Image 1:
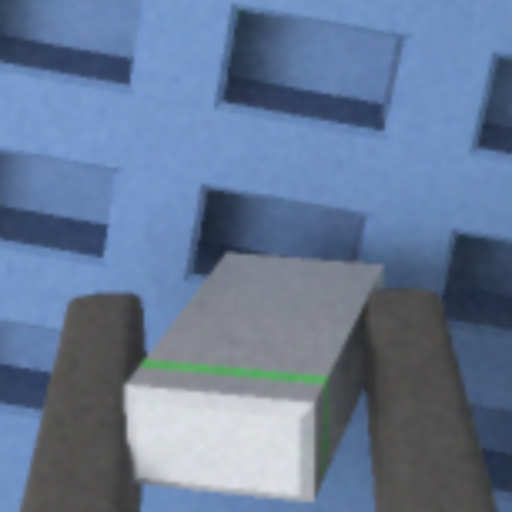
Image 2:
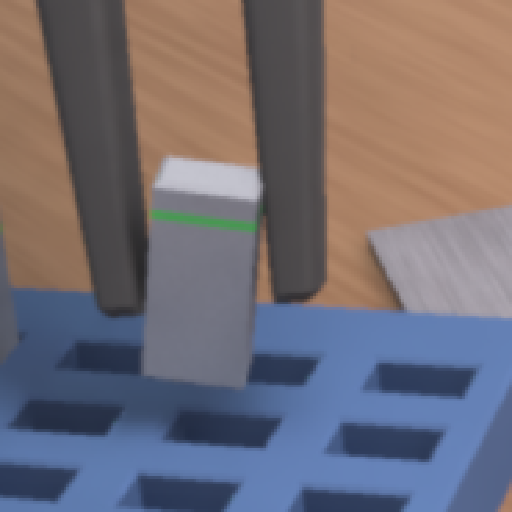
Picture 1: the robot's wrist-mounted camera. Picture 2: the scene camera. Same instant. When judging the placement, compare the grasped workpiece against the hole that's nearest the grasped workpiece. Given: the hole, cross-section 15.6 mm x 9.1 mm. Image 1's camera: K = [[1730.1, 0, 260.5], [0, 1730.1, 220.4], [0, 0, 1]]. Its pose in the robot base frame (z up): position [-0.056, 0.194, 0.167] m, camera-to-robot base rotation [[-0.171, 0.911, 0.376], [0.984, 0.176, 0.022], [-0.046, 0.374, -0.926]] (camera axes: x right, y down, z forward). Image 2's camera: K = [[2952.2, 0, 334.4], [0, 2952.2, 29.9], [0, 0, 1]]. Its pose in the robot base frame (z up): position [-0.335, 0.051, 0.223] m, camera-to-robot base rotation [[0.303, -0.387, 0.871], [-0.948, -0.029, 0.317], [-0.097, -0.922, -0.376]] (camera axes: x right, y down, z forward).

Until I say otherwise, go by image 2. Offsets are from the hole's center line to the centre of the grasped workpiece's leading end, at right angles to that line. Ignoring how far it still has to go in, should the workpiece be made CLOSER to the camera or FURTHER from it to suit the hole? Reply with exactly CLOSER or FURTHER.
CLOSER
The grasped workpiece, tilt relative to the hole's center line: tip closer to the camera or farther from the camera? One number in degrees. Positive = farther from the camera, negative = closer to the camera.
+6
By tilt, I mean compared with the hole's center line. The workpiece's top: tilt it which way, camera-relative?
Away from the camera.
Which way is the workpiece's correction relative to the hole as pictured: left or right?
Right
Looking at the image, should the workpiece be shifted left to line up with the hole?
No
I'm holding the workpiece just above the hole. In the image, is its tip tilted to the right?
No
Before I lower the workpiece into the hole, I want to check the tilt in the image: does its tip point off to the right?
No
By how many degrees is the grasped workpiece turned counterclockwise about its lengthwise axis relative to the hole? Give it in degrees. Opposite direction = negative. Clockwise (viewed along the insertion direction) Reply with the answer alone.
+10
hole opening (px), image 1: (278, 248)
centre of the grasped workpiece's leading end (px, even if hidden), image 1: (306, 297)
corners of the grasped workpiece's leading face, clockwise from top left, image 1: (239, 259), (374, 270), (373, 334), (239, 322)
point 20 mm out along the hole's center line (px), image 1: (269, 338)
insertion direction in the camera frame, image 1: [0.05, -0.37, 0.93]
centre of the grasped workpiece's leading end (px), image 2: (196, 372)
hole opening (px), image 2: (221, 426)
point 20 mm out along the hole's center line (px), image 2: (205, 303)
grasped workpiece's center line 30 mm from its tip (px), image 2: (208, 192)
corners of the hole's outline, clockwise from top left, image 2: (181, 406), (282, 414), (261, 446), (159, 438)
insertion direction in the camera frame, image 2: [0.10, 0.92, 0.38]
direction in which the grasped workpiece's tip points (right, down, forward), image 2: [-0.08, 0.89, 0.46]
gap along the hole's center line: 8.2 mm
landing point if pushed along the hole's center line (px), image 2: (203, 421)
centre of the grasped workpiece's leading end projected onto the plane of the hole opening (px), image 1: (308, 262)
